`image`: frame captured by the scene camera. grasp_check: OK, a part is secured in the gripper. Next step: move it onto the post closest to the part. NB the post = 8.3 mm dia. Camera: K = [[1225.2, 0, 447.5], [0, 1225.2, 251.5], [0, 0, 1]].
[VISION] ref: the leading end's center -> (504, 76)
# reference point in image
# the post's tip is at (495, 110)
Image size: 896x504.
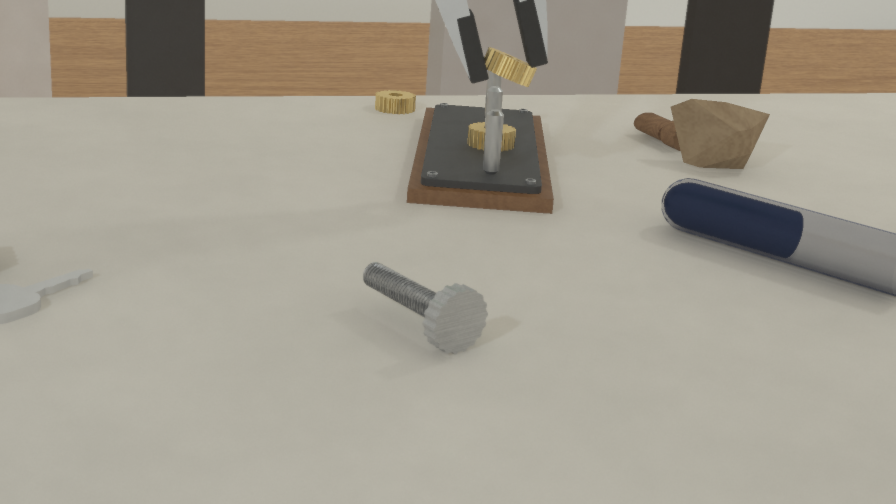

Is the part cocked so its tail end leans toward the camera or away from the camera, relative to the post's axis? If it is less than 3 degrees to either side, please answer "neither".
away

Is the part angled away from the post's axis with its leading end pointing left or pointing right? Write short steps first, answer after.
Leading end at (504, 76)
10 mm back along its center line: (513, 56)
If it were straight, that would be at (506, 55)
The difference has a component of 7.0 px right
At about 2.09 px/mm, that's 7.0 / 2.09 = 3.3 mm
Its tail end leans asin(3.3 / 10) = 19° that way, so its leading end points left
Answer: left

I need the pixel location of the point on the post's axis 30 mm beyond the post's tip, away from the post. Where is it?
(500, 48)

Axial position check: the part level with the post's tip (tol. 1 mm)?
no

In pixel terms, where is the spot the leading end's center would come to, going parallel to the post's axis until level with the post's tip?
(501, 111)
